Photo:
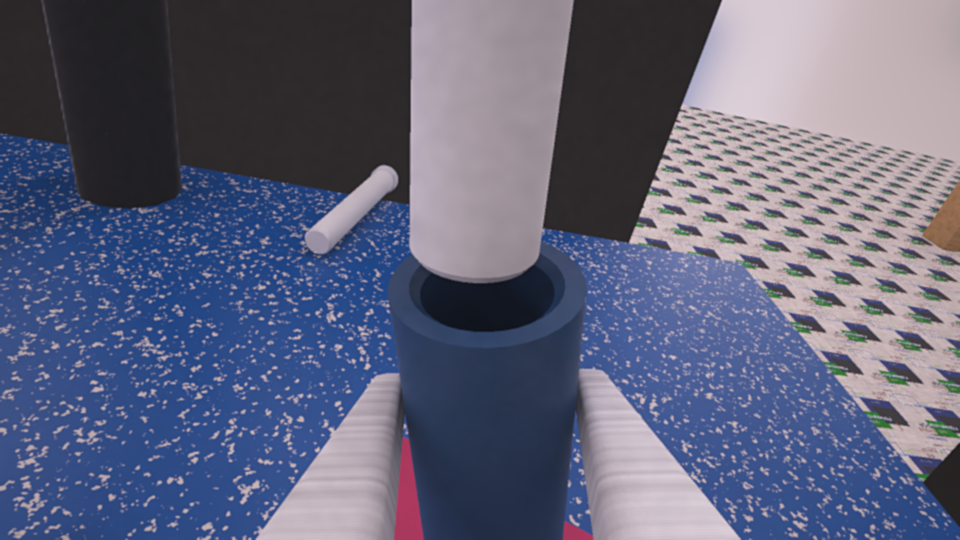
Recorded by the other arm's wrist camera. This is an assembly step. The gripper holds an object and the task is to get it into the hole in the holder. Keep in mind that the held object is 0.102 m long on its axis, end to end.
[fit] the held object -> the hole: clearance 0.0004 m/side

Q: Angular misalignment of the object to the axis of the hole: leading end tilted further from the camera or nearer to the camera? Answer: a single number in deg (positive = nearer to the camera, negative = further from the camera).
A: +4.4
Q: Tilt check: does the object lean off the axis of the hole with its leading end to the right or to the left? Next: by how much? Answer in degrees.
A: left, 5.6°
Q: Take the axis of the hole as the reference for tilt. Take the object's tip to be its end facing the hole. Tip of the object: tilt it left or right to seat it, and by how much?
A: Right by 5.6°
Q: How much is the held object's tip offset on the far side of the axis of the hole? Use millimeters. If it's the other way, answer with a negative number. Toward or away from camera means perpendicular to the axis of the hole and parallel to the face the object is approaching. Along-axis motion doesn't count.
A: +1.9
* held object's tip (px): [474, 253]
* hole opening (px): [486, 282]
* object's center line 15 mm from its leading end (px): [483, 121]
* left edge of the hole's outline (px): [419, 284]
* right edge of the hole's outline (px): [554, 279]
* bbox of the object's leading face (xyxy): [416, 229, 531, 282]
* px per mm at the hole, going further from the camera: 5.0
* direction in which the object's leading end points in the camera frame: [-0.07, 0.87, 0.48]
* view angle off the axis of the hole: 55.3°
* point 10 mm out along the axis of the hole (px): [484, 202]
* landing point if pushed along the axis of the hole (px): [474, 273]
